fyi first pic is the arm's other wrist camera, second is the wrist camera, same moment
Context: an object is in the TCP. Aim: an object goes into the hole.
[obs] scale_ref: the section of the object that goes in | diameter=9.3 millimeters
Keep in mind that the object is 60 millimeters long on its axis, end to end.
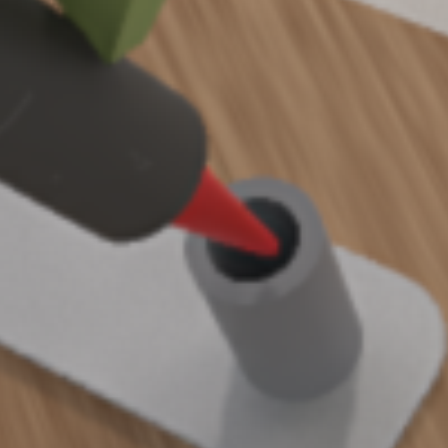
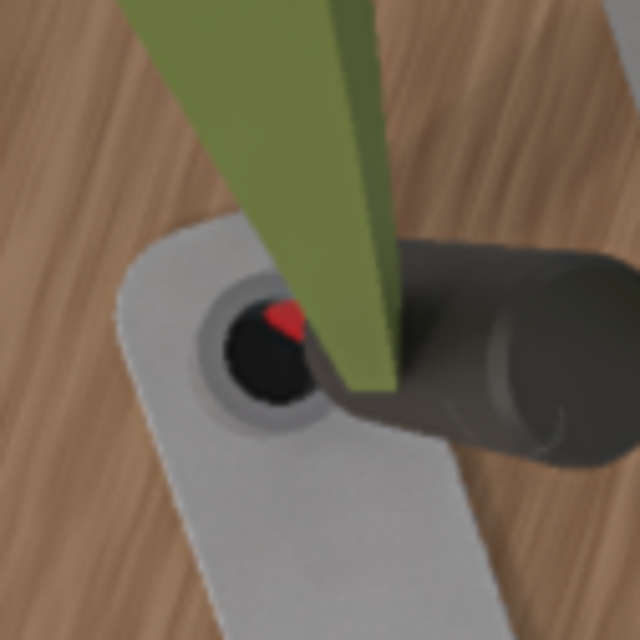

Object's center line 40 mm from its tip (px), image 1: [49, 110]
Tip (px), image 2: [276, 313]
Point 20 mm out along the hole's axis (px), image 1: [211, 147]
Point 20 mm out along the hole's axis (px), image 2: [294, 337]
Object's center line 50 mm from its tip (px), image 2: [523, 352]
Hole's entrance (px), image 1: [253, 239]
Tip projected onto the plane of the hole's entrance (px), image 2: [274, 315]
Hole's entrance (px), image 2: [278, 351]
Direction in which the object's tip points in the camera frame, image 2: [-0.49, -0.18, 0.85]
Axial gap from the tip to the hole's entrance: 2 mm
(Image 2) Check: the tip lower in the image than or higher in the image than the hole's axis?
Higher
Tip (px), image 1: [271, 247]
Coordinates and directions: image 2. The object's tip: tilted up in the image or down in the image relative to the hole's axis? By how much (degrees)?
Up, 7°
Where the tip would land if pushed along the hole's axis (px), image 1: [275, 257]
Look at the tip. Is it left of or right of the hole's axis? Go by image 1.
Right
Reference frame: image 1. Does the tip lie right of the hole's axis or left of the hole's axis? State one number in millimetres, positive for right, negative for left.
1
